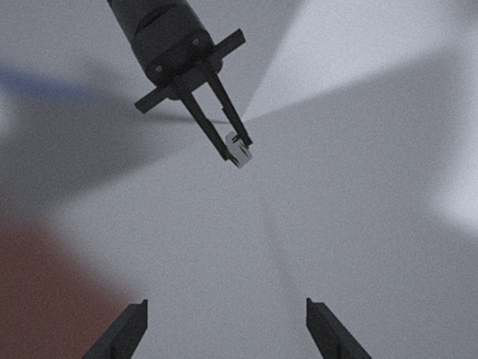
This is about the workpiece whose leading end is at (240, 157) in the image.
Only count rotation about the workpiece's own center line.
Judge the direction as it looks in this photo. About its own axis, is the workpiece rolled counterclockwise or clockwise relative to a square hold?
counterclockwise
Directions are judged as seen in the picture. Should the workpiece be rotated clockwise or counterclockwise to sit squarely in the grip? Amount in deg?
10° clockwise
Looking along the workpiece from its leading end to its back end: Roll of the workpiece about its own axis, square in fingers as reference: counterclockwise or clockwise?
counterclockwise
